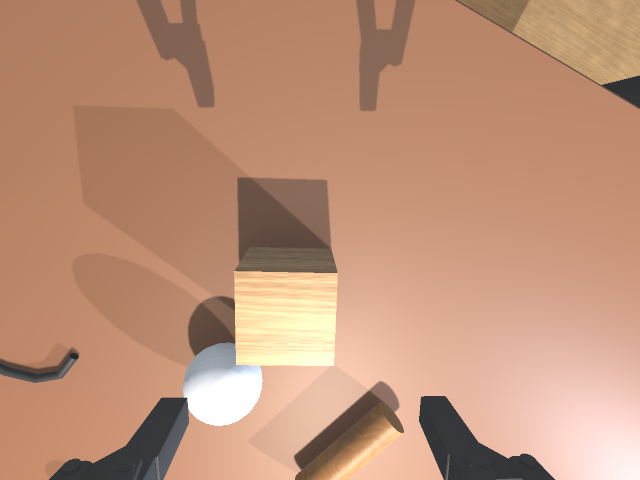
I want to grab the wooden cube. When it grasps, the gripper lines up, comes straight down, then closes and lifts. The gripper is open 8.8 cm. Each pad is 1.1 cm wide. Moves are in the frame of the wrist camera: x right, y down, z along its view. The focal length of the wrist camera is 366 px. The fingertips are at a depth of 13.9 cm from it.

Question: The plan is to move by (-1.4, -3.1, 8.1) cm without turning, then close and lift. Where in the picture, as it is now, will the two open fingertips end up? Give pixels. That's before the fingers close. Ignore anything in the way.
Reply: (213, 295) and (360, 296)

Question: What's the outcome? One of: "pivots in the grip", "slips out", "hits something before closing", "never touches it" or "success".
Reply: never touches it
